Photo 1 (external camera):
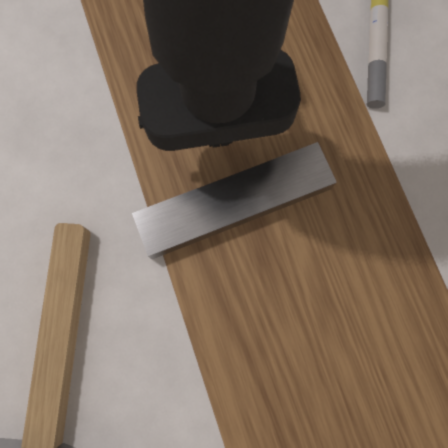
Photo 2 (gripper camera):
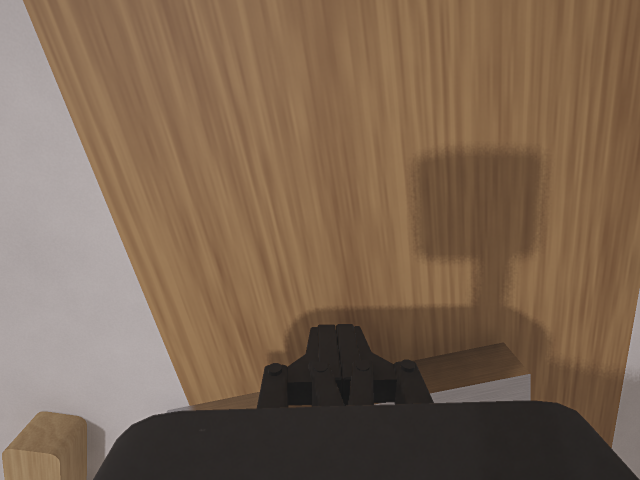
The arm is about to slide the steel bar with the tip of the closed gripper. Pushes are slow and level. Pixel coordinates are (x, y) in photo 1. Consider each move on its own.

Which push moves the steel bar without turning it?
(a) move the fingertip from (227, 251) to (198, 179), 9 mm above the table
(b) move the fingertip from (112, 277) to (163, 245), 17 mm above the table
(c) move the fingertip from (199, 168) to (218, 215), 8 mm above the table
(b)

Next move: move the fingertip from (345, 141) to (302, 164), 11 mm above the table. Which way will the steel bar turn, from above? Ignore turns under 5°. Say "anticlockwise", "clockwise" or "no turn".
no turn

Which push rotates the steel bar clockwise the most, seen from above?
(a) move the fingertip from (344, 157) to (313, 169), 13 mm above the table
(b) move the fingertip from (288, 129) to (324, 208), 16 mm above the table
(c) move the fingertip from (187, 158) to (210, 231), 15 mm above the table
(b)
